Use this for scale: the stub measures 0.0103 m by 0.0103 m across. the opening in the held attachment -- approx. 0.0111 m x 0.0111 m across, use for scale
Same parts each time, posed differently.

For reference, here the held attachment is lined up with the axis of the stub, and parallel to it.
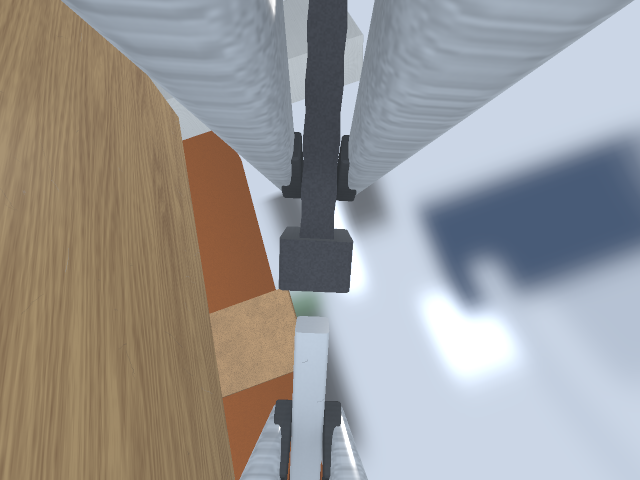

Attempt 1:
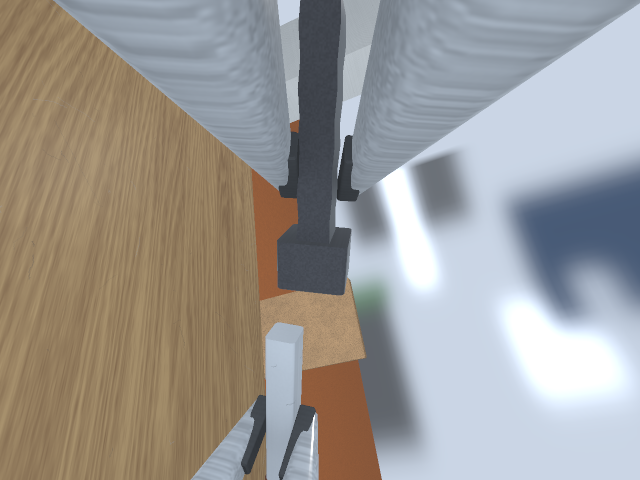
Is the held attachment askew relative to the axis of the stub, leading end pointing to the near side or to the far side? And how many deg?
3.5° to the far side
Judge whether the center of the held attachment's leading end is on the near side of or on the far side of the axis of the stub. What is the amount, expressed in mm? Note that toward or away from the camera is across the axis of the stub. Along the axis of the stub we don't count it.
1.0 mm to the near side
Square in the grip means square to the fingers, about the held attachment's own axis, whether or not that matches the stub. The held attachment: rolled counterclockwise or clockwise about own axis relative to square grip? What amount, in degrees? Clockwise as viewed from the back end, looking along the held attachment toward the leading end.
9.2° clockwise
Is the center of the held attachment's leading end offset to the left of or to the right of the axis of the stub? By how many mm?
9.3 mm right
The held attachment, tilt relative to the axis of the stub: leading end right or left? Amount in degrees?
0.7° right
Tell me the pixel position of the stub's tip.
[285, 332]
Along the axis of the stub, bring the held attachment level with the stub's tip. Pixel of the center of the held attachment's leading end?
[313, 334]

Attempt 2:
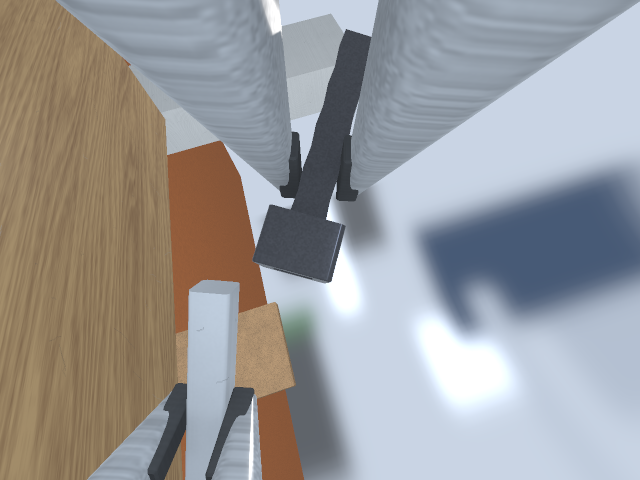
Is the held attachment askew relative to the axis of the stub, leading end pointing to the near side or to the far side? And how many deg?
16.1° to the near side
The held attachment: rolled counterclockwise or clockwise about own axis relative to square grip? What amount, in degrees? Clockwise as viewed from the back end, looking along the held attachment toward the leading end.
2.5° counterclockwise
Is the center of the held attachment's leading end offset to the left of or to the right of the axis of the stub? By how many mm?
19.4 mm right
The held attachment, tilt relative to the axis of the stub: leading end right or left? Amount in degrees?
13.8° left
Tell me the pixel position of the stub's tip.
[215, 286]
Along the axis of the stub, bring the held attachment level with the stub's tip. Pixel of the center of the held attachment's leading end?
[291, 291]

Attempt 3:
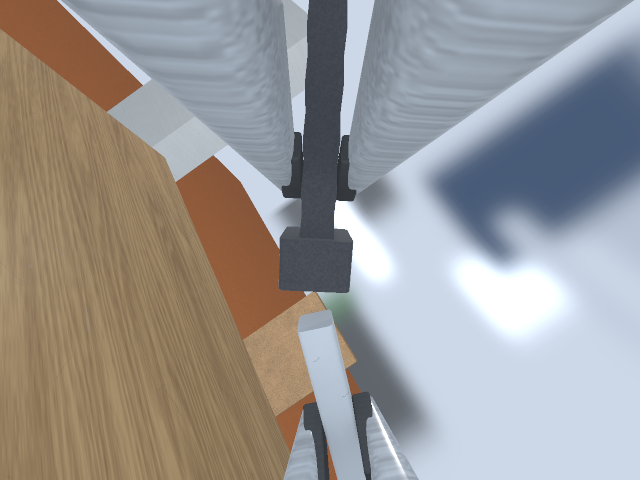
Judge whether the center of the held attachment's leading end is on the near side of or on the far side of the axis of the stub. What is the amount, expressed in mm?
3.2 mm to the far side
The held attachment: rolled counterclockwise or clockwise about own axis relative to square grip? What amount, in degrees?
0.0°
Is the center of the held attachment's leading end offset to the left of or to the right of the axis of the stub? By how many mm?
2.8 mm right
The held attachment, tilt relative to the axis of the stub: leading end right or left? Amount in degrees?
15.6° left
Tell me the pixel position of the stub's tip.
[314, 320]
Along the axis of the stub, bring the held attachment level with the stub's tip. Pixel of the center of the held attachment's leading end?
[322, 313]

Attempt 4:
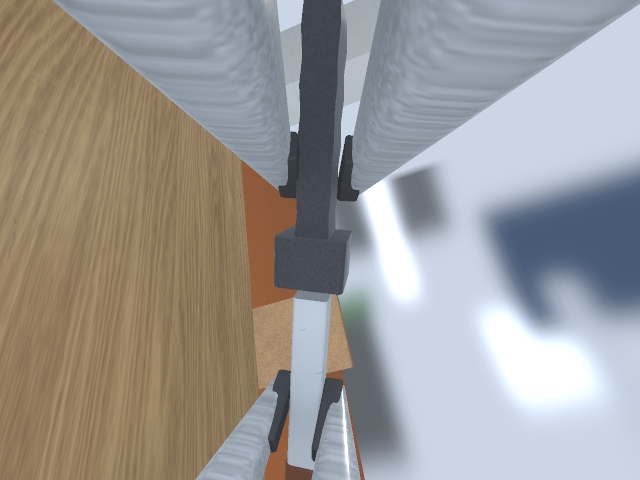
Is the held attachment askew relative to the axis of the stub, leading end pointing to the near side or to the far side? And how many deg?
0.1° to the near side
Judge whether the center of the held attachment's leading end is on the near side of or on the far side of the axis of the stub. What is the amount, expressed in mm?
0.2 mm to the near side
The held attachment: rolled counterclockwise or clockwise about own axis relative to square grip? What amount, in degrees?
11.0° clockwise
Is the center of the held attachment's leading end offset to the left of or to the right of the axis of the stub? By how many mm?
0.0 mm
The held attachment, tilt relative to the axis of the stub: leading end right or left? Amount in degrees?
0.3° right
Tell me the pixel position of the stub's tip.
[313, 293]
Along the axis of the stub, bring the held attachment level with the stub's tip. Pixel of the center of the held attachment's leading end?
[313, 293]

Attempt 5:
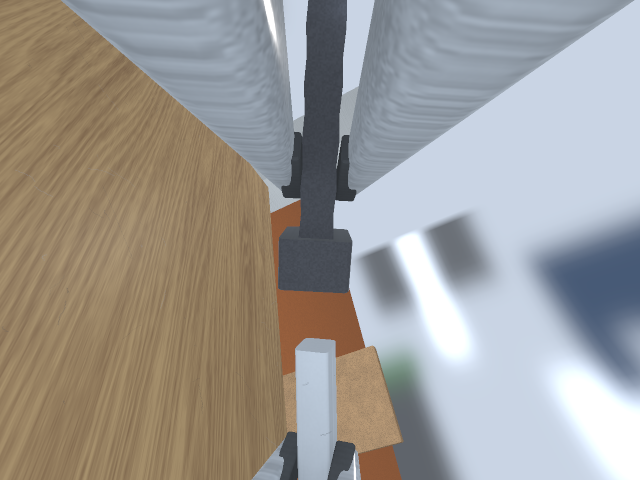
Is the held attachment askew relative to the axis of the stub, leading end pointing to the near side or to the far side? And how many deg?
11.5° to the far side
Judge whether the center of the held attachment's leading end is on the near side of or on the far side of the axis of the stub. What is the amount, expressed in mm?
0.1 mm to the near side
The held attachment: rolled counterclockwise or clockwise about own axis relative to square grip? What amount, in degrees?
1.1° clockwise
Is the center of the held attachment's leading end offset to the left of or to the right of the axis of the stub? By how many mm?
0.0 mm
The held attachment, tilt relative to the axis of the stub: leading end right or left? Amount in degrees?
3.7° left
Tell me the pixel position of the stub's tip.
[315, 344]
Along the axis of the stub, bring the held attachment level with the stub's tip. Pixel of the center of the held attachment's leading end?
[315, 345]
